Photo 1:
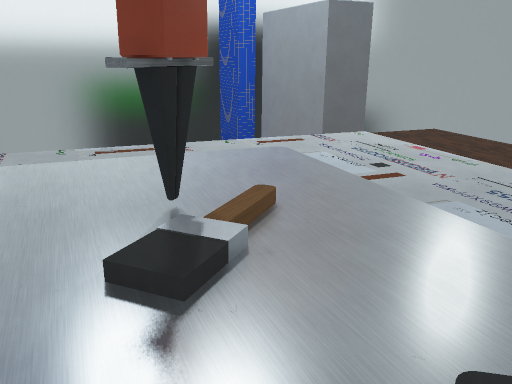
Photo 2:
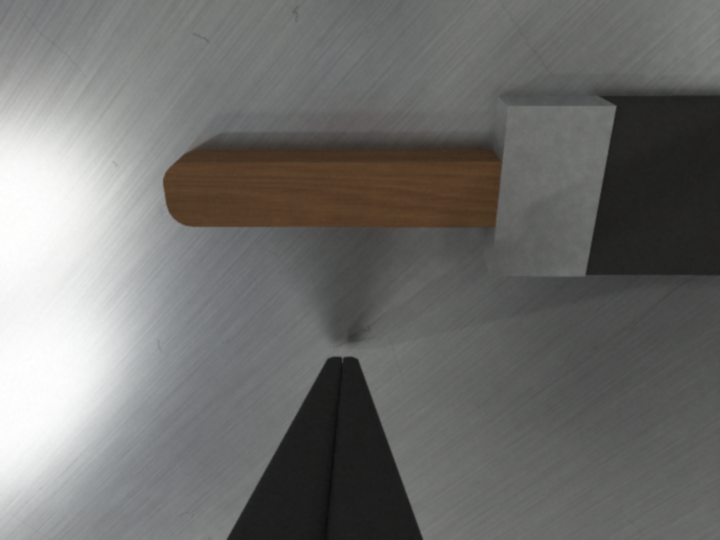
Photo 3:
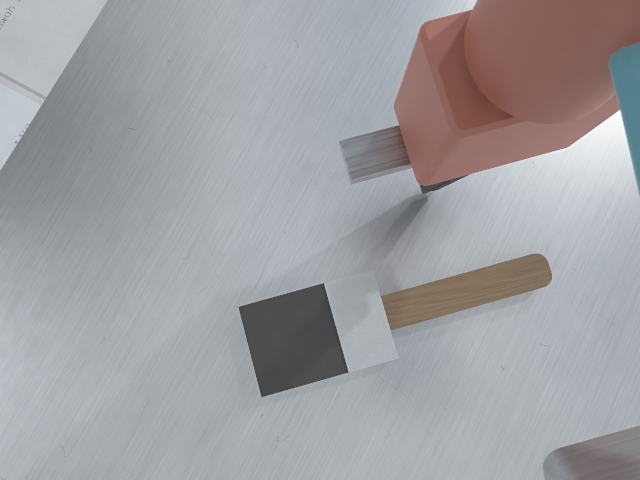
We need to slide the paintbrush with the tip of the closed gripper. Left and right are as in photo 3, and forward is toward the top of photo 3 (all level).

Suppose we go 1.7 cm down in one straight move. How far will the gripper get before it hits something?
About 0.7 cm
